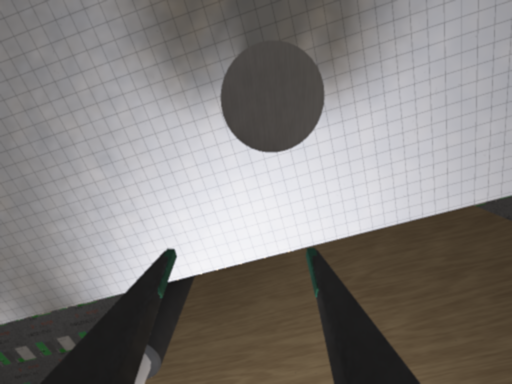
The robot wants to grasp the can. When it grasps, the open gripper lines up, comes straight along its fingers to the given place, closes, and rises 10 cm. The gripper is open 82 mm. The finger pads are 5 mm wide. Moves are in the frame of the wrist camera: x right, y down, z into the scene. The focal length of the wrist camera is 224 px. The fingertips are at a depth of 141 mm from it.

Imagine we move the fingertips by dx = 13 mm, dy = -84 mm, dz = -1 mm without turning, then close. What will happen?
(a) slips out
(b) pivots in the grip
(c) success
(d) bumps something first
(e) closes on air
c

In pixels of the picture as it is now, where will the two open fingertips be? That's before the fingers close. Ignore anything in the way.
(196, 119) and (326, 118)

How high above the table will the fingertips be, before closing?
109 mm

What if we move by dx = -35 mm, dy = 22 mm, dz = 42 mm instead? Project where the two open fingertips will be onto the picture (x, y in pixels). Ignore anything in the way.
(151, 265) and (251, 265)

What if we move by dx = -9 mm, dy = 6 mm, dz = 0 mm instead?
(162, 261) and (291, 260)

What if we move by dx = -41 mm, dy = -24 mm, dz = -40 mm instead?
(56, 223) and (236, 222)

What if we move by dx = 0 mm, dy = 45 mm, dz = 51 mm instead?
(197, 288) and (292, 287)

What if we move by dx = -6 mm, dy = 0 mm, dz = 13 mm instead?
(174, 247) and (293, 246)

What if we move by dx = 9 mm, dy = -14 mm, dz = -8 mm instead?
(186, 231) and (324, 231)

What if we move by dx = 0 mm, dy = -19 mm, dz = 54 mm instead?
(198, 214) and (292, 213)

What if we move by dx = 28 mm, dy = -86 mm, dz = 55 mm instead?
(230, 137) and (324, 136)
